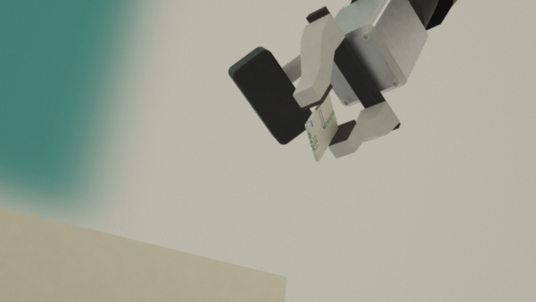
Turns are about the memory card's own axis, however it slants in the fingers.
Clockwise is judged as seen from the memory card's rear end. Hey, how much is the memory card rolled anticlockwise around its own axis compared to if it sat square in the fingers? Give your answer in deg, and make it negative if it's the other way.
20

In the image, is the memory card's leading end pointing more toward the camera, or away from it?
Toward

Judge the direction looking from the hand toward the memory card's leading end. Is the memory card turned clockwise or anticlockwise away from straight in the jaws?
Anticlockwise

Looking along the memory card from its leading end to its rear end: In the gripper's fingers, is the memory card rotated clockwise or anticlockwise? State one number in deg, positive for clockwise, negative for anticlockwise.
20
